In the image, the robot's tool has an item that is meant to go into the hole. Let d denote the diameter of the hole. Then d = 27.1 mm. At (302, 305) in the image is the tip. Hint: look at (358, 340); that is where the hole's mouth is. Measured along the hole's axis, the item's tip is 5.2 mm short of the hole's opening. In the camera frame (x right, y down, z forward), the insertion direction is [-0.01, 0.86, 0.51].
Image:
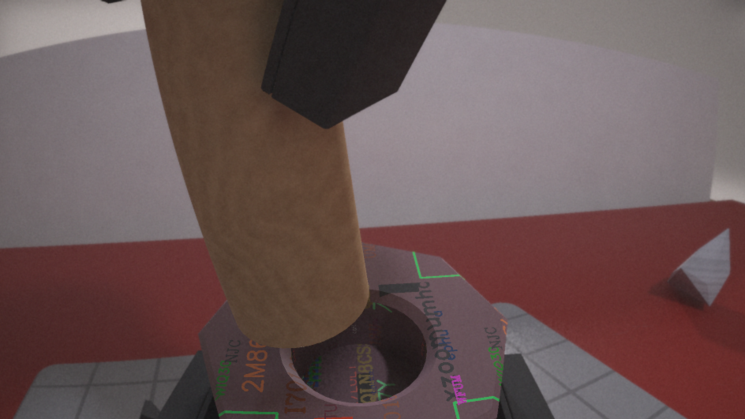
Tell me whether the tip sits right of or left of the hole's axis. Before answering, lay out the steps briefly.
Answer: Tip at (302, 305), hole at (358, 340)
Gap along the axis ≈ 5.2 mm
Pushed straight in, it lands at (305, 324)
Its miss has a component of 51.9 px left
Scale that way ≈ 5.0 px/mm
Offset = 51.9 / 5.0 = 10.4 mm
Answer: Left
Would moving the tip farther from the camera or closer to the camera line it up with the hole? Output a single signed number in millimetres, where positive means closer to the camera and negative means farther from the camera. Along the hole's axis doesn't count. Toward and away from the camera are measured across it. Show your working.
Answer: Tip at (302, 305), hole at (358, 340)
Gap along the axis ≈ 5.2 mm
Pushed straight in, it lands at (305, 324)
Its miss has a component of 20.2 px farther from the camera
Scale that way ≈ 3.62 px/mm
Offset = 20.2 / 3.62 = 5.6 mm
Answer: 5.6
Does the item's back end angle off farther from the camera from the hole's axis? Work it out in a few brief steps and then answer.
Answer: If it were straight, the item would be seen about 47° from end-on
It's seen about 51° from end-on
Its back end leans 51 - 47 = 4° farther from the camera, so its tip points closer to the camera
Answer: Yes
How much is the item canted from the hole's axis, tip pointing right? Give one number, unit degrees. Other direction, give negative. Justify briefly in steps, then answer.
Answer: Tip at (302, 305)
50 mm back along its center line: (240, 40)
If it were straight, that would be at (278, 36)
The difference has a component of 41.2 px left
At about 6.8 px/mm, that's 41.2 / 6.8 = 6.1 mm
Its back end leans asin(6.1 / 50) = 7° that way, so its tip points right
Answer: 7
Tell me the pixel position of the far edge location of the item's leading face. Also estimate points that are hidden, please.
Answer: (303, 272)
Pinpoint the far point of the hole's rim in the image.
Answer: (351, 295)
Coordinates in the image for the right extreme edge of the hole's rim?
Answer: (425, 333)
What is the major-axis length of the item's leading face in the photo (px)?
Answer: 115 px
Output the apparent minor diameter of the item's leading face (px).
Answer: 72 px
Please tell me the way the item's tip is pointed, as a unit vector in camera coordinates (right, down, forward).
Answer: [0.11, 0.87, 0.47]
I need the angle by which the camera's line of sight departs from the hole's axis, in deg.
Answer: 42 degrees
